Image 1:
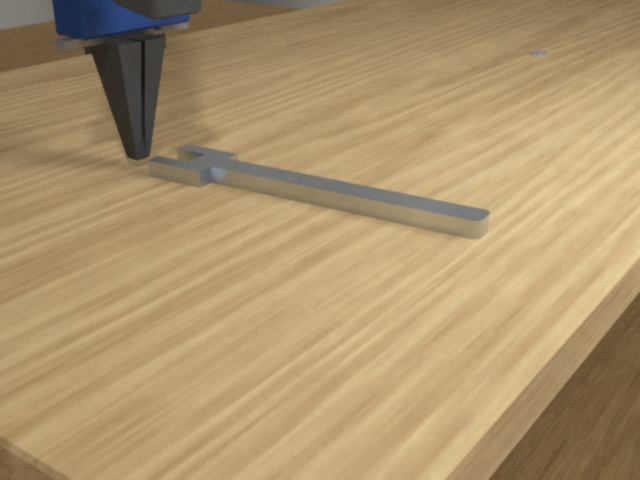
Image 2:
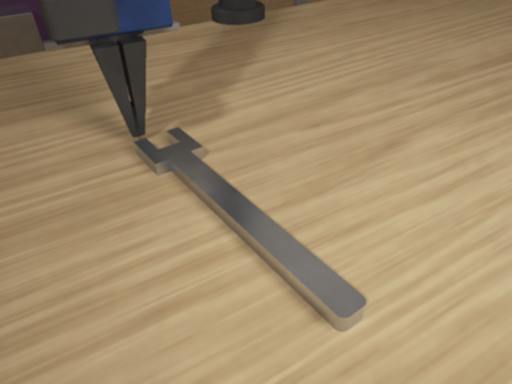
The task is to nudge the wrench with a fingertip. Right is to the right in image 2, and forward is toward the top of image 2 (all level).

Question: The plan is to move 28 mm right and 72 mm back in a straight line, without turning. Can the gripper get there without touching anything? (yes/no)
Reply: no
